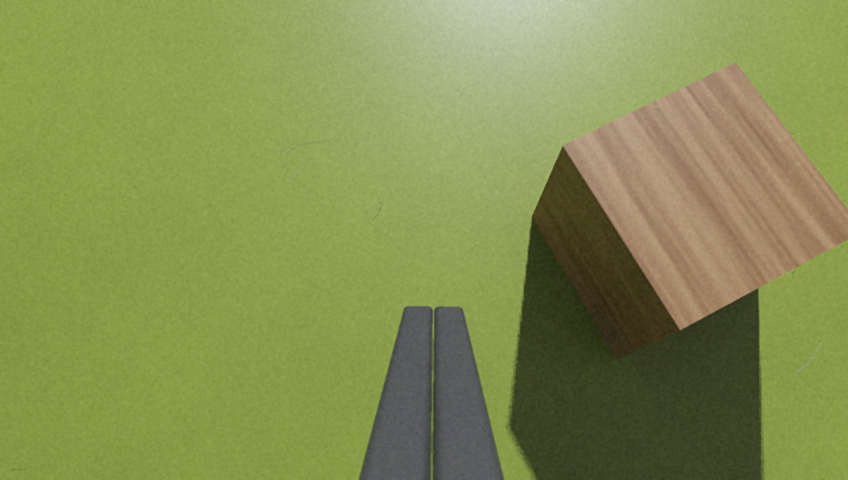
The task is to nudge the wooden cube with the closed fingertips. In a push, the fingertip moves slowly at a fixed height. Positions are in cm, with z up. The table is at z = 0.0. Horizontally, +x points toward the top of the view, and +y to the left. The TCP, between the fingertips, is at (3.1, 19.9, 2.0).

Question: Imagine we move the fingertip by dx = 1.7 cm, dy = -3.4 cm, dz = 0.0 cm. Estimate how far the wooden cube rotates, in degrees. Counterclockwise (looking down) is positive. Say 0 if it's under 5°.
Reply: 0

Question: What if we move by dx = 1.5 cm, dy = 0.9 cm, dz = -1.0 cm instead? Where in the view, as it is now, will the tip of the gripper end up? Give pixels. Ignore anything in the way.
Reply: (387, 272)

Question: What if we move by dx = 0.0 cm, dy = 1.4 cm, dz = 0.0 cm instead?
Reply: (353, 342)

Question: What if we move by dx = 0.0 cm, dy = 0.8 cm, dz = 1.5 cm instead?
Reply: (381, 326)

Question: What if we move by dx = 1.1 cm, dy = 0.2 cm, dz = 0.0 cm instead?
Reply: (423, 277)

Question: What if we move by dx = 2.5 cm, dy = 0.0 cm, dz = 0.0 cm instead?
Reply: (432, 207)
